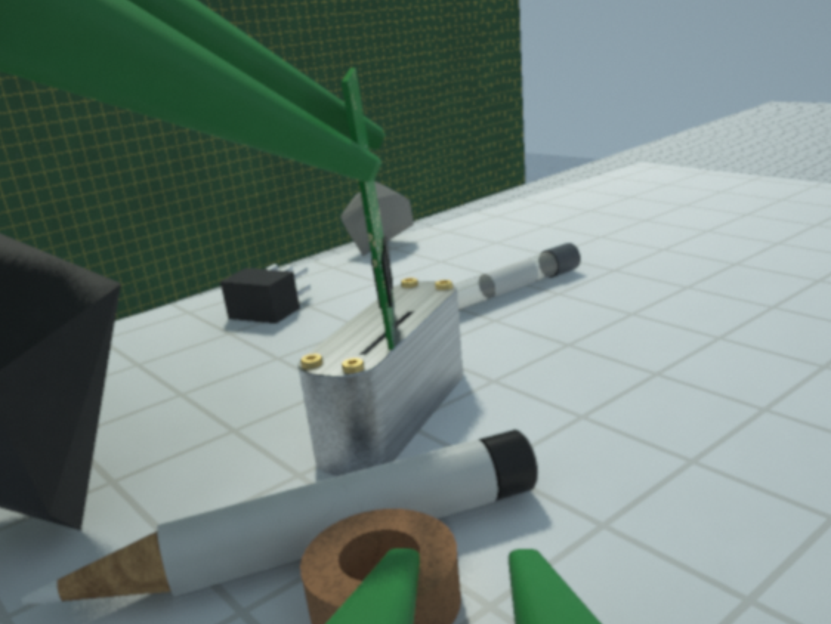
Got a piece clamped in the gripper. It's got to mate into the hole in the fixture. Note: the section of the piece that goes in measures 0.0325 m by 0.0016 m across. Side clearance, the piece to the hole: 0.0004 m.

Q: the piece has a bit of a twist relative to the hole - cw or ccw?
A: ccw

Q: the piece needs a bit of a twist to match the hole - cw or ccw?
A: cw

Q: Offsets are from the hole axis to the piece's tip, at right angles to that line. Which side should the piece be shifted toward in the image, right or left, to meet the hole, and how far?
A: Left, 1.2 mm

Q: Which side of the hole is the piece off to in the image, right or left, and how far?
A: Right, 1.2 mm

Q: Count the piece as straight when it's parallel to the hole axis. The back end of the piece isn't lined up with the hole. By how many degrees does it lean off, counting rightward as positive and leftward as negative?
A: -2.7°

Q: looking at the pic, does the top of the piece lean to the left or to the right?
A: left
